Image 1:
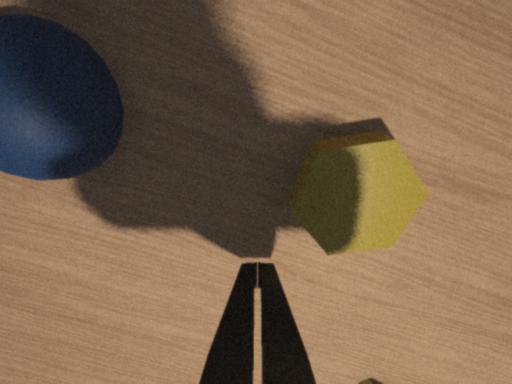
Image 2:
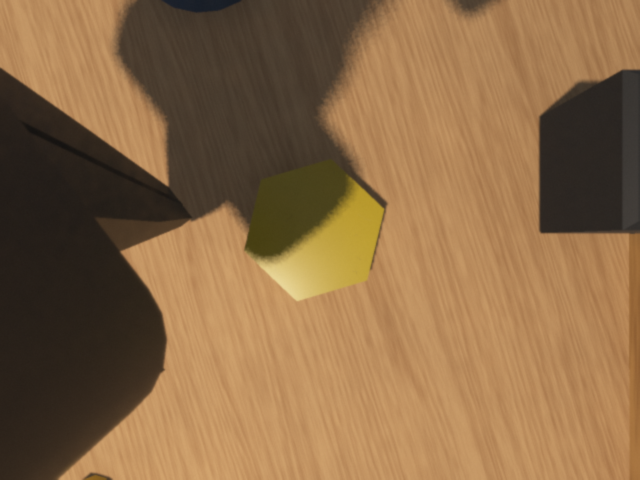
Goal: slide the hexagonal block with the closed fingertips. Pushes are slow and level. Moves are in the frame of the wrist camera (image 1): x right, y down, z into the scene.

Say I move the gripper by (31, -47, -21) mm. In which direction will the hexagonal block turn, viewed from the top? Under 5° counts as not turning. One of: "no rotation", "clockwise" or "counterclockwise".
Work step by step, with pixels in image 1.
The push goes from (257, 266) to (322, 179).
In image 1, it goes mostly up.
The center of mass is at (353, 194).
The push's line passes left of the center of mass.
Pushing up, left of the center of mass, turns it clockwise.
Answer: clockwise

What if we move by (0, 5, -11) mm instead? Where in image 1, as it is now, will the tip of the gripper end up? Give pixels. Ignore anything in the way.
(257, 281)

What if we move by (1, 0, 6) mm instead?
(259, 264)

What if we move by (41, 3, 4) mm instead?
(329, 269)
